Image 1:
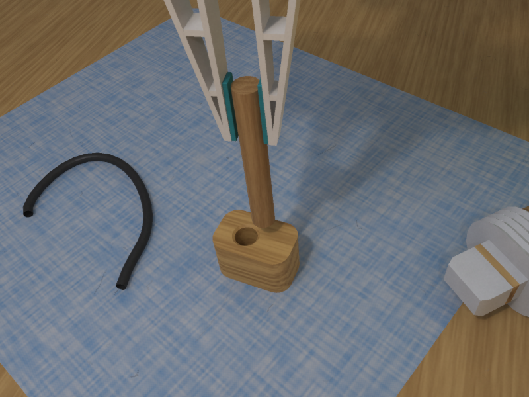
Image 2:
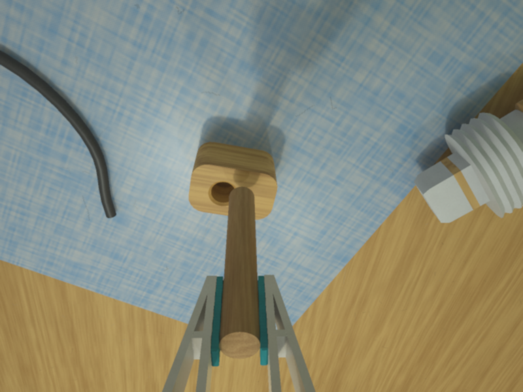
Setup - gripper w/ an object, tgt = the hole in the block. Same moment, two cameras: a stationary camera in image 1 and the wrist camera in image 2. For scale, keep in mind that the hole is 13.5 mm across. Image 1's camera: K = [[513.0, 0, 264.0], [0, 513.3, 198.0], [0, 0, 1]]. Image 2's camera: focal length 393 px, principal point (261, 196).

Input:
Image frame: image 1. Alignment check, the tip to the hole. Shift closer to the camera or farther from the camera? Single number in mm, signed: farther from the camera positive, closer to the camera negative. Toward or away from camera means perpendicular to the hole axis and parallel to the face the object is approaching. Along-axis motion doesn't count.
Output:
0
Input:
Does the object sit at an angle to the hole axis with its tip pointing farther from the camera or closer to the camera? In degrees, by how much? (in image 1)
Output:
0.0 degrees
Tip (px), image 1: (263, 218)
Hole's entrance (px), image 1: (245, 234)
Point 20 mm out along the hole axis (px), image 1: (242, 212)
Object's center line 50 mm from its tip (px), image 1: (255, 154)
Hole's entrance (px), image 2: (223, 193)
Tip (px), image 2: (241, 197)
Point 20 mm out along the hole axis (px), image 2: (221, 214)
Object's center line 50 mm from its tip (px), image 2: (240, 261)
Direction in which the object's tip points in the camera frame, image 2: [-0.04, -0.52, 0.85]
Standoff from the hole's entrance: 11 mm
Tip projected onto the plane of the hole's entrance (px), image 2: (242, 186)
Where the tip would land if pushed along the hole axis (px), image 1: (265, 231)
